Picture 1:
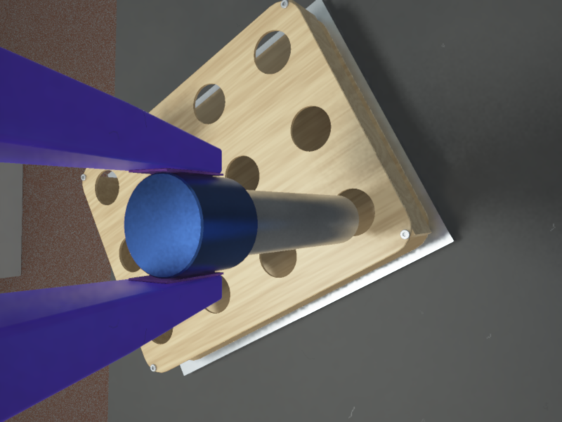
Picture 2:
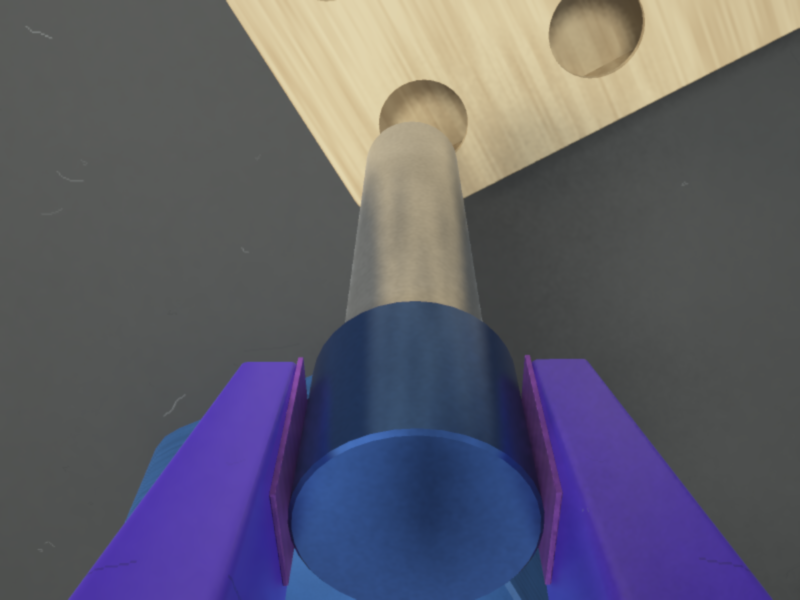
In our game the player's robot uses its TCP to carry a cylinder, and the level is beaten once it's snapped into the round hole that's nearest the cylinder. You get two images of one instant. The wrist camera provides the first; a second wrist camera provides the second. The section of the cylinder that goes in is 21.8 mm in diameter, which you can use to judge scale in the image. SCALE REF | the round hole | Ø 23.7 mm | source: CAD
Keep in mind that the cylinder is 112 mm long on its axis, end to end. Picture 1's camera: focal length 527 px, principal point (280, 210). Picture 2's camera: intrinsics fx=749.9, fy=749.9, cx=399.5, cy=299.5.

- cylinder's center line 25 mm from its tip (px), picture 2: (412, 209)
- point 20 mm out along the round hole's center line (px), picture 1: (334, 212)
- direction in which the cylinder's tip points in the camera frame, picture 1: [0.51, 0.00, 0.86]
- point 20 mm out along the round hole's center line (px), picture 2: (424, 150)
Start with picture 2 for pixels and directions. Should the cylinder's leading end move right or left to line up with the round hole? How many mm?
3.3 mm right
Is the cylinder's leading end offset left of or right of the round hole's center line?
left
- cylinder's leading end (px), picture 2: (411, 166)
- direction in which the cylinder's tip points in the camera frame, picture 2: [0.01, -0.52, 0.86]
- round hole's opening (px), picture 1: (352, 212)
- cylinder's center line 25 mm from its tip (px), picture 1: (310, 220)
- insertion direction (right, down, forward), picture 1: [0.51, 0.00, 0.86]
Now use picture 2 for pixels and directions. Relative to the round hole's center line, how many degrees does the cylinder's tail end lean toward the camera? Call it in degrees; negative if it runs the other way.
0
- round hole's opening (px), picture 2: (423, 124)
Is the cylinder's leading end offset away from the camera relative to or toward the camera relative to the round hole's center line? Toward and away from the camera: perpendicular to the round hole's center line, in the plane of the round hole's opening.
away
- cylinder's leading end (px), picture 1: (336, 219)
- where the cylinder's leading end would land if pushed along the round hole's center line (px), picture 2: (411, 133)
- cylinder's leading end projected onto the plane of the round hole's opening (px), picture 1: (356, 218)
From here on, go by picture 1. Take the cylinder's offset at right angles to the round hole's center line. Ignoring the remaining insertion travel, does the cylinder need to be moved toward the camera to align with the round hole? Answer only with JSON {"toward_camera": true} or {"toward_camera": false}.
{"toward_camera": false}
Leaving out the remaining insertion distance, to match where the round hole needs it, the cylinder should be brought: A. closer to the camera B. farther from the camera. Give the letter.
B
